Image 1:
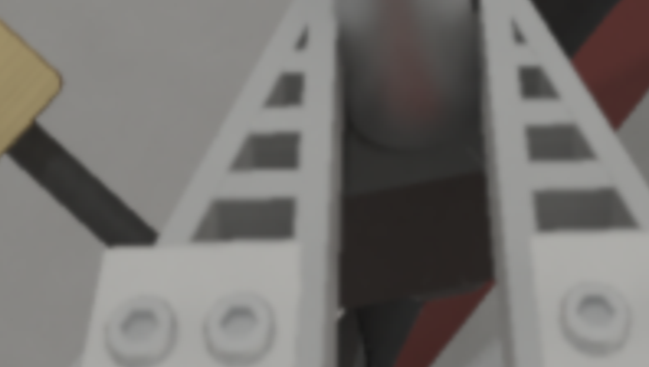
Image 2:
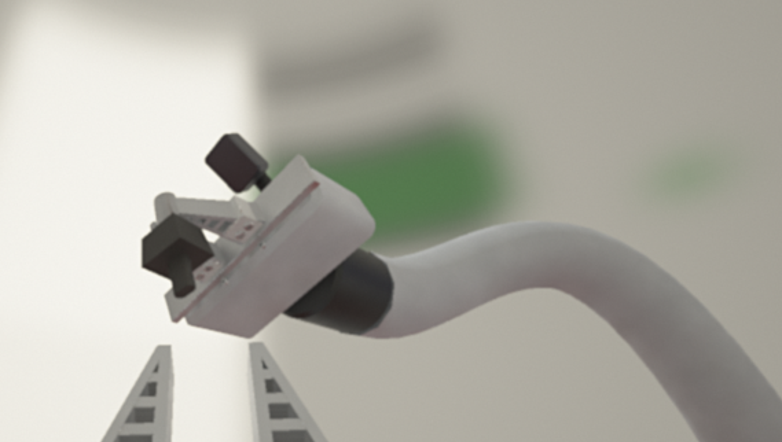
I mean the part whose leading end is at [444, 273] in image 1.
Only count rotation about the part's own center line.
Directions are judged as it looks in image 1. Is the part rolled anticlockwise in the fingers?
yes

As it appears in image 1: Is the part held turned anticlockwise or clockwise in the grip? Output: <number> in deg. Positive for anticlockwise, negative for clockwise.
7

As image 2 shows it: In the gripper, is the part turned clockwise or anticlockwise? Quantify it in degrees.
7 deg clockwise

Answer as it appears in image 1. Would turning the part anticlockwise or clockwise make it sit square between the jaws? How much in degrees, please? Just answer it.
7 deg clockwise
